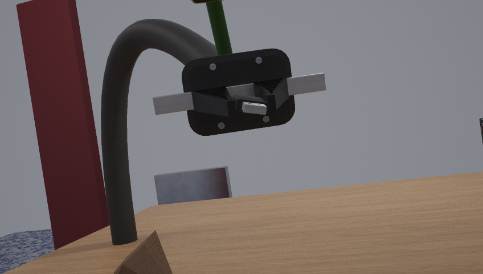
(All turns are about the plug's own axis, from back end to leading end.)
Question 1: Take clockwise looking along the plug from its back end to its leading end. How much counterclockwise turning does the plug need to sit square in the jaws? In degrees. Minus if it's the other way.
-15
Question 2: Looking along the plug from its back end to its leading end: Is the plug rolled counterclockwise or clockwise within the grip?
Counterclockwise
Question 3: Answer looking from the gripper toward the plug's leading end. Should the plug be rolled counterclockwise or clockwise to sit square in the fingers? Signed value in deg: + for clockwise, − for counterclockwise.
15
